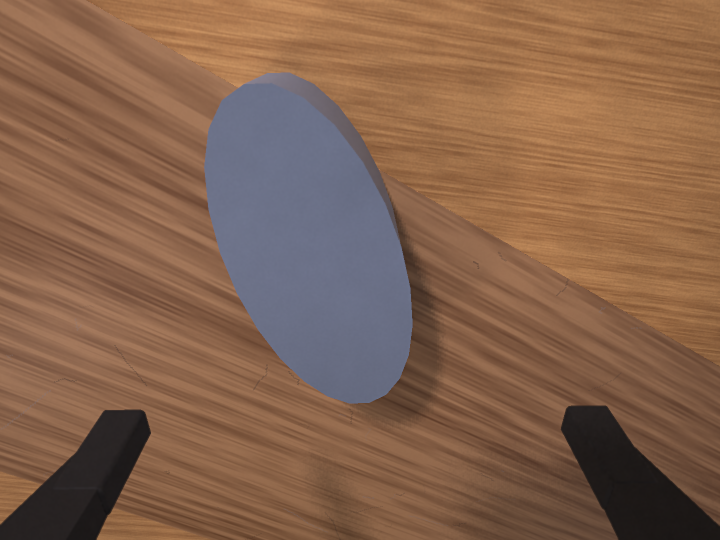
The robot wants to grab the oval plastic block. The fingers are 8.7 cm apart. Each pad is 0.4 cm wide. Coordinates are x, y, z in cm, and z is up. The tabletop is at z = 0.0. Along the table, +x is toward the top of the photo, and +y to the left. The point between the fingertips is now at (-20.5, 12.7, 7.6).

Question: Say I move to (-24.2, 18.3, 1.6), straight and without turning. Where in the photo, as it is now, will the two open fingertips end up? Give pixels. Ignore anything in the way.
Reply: (79, 373) and (322, 371)

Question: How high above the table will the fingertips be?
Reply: 1.6 cm

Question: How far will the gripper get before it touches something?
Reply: About 6.6 cm

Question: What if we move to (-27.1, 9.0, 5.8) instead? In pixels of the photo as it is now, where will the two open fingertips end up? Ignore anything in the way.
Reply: (337, 535) and (617, 532)

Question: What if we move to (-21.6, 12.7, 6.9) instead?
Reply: (169, 434) and (542, 431)
